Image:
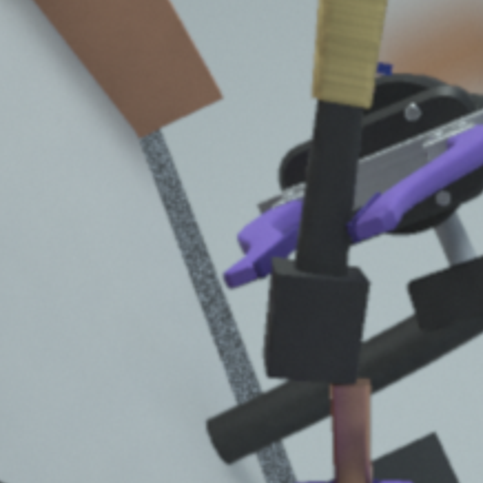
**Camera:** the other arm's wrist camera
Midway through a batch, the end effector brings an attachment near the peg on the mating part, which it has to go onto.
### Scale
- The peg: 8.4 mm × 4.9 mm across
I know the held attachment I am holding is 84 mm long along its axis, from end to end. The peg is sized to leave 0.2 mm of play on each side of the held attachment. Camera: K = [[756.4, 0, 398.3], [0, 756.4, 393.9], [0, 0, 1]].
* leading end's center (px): (308, 369)
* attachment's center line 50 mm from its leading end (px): (337, 123)
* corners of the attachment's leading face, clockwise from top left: (261, 353), (345, 360), (357, 385), (265, 379)
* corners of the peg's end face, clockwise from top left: (331, 378), (370, 378), (369, 386), (329, 386)
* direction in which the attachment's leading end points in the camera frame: [-0.16, 0.92, 0.35]
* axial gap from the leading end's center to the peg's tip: 1.8 mm
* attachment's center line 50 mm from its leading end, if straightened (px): (297, 120)
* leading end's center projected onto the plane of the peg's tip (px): (308, 377)
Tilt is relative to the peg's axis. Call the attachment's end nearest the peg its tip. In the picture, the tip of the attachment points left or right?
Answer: left
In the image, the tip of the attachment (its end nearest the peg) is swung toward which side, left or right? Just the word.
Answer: left
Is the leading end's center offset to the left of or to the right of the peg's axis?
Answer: left
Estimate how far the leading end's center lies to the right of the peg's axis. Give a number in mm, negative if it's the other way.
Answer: -8.8
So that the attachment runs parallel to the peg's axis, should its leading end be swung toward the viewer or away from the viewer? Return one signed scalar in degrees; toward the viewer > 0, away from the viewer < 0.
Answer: 1
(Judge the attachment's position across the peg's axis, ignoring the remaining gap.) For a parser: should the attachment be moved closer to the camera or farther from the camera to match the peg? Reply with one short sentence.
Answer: It should be moved closer to the camera.
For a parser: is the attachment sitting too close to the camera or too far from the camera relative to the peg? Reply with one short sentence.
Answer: It is too far from the camera.
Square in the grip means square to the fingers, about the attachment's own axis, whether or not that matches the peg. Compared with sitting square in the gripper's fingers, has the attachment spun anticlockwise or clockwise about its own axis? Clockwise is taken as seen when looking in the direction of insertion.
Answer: anticlockwise
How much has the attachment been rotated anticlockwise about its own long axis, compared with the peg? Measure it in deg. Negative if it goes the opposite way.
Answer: 13
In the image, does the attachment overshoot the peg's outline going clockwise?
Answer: No.
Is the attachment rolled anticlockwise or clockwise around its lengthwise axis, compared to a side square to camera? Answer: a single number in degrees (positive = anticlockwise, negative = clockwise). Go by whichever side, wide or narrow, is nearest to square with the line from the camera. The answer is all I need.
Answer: 8
